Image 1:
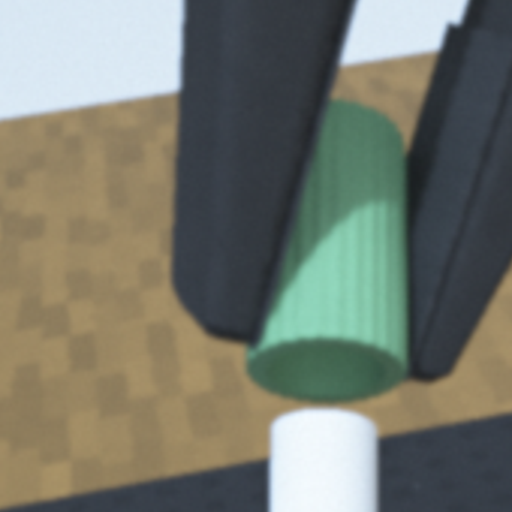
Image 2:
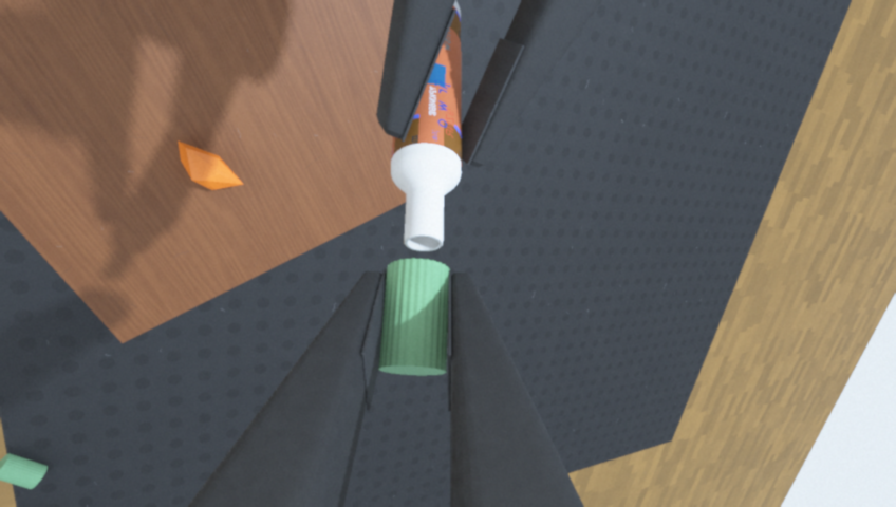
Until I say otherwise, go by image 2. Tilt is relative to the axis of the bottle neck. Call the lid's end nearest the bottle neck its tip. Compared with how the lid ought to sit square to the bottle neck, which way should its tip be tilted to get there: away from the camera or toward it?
Away from the camera
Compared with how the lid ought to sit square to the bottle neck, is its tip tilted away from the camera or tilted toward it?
Toward it
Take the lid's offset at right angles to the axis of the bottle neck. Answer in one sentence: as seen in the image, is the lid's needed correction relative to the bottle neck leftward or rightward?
Its needed correction is rightward.
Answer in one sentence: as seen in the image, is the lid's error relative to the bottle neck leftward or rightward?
Its error is leftward.
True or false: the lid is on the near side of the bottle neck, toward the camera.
False
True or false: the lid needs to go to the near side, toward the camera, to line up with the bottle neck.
True
